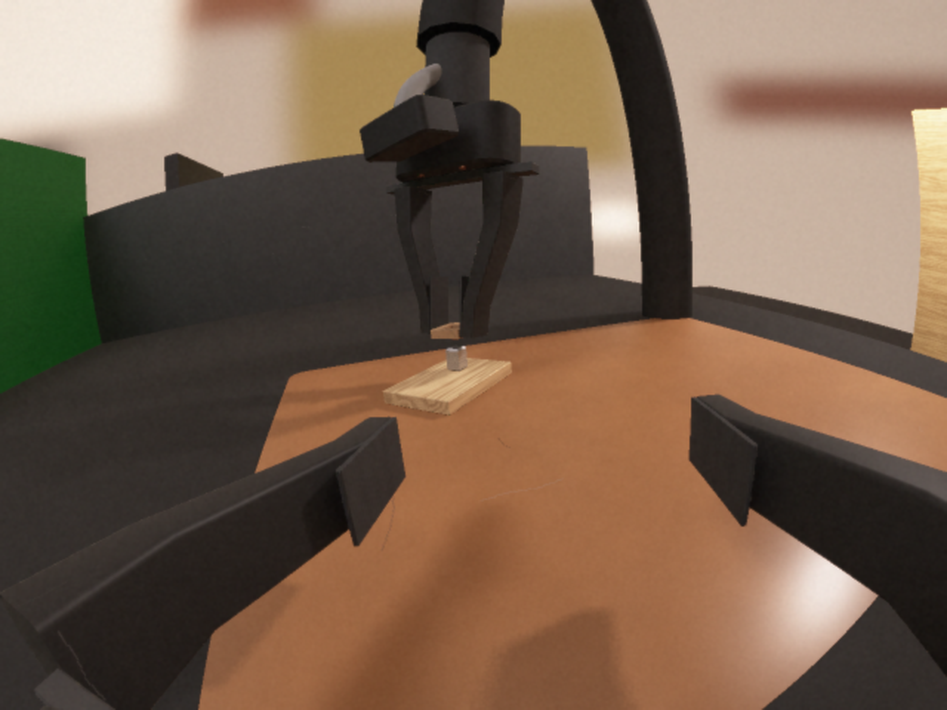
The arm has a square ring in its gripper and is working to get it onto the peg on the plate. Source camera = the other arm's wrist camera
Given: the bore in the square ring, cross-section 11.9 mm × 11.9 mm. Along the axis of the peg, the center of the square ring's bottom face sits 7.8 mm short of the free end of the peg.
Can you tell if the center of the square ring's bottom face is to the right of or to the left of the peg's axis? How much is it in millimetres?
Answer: 0 mm
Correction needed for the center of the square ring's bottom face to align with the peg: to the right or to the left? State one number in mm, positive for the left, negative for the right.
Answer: 0
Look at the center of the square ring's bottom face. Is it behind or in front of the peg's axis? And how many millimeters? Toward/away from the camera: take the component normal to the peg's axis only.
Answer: Can't tell exactly from this view: somewhere between 3 mm in front and 13 mm behind. A closer look or another angle would help.
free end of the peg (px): (455, 347)
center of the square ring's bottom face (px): (455, 334)
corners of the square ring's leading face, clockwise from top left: (430, 338), (451, 330), (478, 330), (458, 339)
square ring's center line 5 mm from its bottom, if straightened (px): (454, 327)
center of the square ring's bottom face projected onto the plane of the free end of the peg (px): (456, 346)
